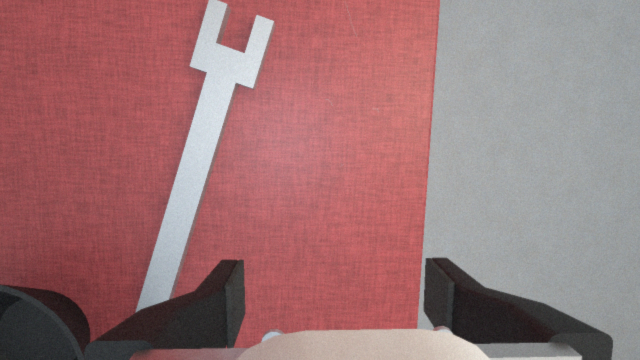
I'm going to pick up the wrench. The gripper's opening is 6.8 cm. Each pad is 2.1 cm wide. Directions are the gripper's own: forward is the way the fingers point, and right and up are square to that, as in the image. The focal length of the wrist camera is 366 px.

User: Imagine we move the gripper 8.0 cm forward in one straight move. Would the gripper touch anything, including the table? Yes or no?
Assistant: No
